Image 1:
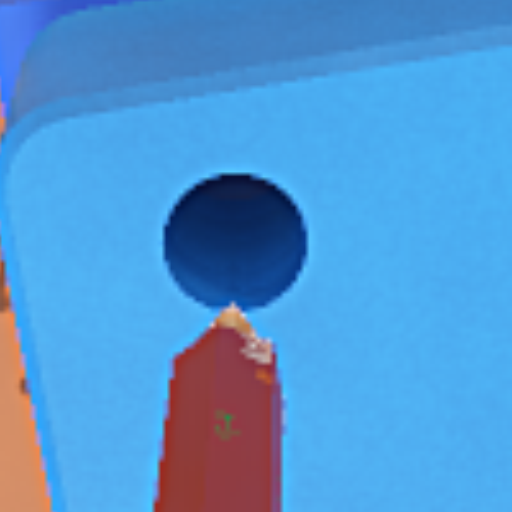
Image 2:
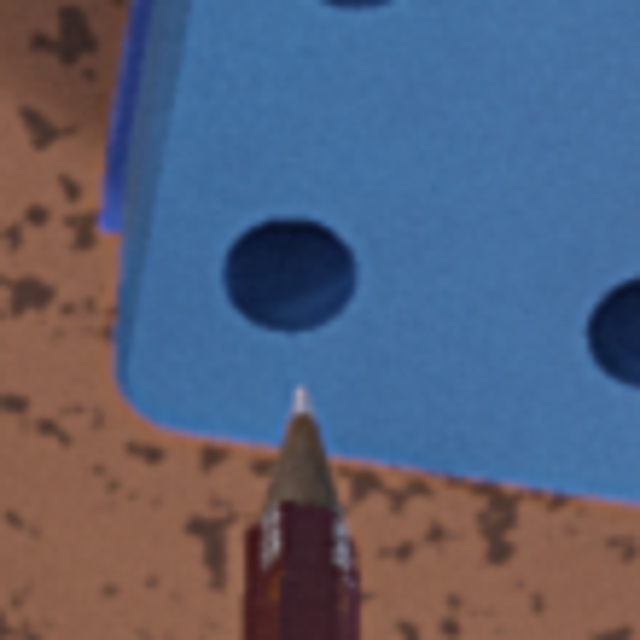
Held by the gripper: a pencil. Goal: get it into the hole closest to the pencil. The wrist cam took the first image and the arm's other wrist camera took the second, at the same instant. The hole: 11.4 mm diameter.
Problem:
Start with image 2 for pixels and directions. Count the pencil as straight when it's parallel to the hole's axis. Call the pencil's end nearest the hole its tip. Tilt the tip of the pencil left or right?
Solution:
Left
